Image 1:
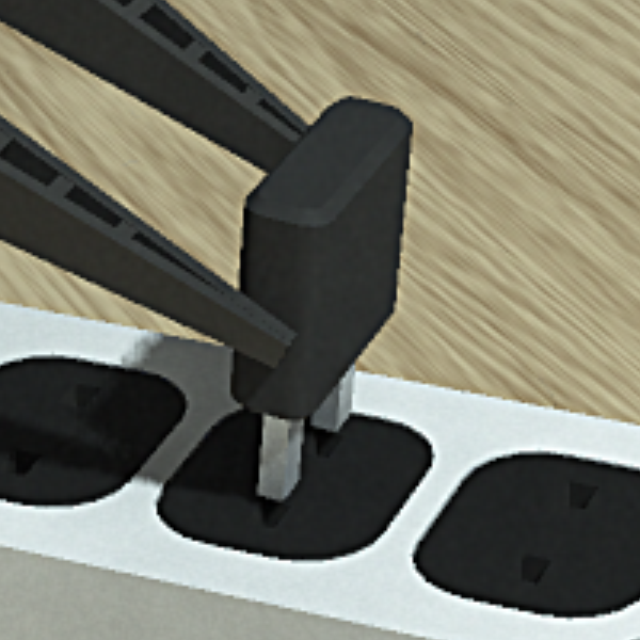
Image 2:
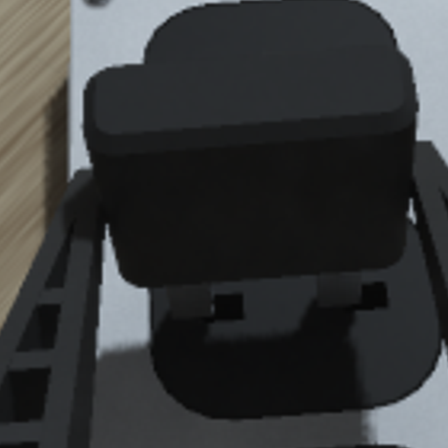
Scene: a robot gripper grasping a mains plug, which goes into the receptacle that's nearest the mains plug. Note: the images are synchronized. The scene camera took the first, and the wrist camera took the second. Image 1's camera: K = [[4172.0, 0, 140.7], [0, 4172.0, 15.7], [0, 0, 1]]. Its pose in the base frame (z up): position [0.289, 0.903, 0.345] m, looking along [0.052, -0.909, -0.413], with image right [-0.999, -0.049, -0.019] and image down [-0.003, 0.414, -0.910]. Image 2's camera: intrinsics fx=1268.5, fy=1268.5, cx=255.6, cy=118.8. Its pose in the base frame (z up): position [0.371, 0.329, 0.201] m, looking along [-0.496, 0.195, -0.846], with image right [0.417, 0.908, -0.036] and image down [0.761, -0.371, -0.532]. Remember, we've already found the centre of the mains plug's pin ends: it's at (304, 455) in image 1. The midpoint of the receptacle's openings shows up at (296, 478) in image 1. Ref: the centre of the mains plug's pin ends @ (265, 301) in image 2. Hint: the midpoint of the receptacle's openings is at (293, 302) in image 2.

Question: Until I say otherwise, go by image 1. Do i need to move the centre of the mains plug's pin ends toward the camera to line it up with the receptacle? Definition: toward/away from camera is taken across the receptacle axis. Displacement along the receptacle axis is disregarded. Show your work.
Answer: Image 1: tip at (304, 455), receptacle at (296, 478)
Image 2: tip at (265, 301), receptacle at (293, 302)
Let g be the gap along the axis, d the offset away from image 1's camera, and s the offset to the right in image 1
s ≈ 1.3 mm
In image 1 it looks 3.4 mm out along the axis: 0.86 g + 0.51 d = 3.4
In image 2 it looks -4.2 mm across the axis (right is positive): -0.91 d - 0.42 s = -4.2
Solving: g = 1.6 mm, d = 4.0 mm
Answer: Yes

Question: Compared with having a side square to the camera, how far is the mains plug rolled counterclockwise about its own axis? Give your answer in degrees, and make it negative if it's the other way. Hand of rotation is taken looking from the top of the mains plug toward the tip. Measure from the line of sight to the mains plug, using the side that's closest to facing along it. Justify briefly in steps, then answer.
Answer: Across its tip, its midline runs from (292, 452) to (317, 459)
Square to the camera, that would run from (291, 454) to (318, 457)
So it's rolled about 19° clockwise
Answer: -19

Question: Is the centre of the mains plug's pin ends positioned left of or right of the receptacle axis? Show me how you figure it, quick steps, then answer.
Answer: Tip at (304, 455), receptacle at (296, 478)
Gap along the axis ≈ 1.6 mm
Pushed straight in, it lands at (304, 465)
Its miss has a component of 8.9 px right
Scale that way ≈ 6.65 px/mm
Offset = 8.9 / 6.65 = 1.3 mm
Answer: Right

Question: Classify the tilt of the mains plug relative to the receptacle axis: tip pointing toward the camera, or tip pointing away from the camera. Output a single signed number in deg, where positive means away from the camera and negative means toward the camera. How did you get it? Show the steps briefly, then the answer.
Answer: If it were straight, the mains plug would be seen about 60° from end-on
It's seen about 58° from end-on
Its top leans 60 - 58 = 2° toward the camera, so its tip points away from the camera
Answer: +2
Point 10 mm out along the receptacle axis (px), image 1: (295, 420)
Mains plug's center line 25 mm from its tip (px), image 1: (317, 312)
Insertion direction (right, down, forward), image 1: [0.02, 0.91, 0.41]
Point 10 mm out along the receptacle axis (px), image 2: (292, 274)
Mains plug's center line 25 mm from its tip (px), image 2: (258, 212)
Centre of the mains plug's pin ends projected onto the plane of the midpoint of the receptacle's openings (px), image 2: (265, 305)
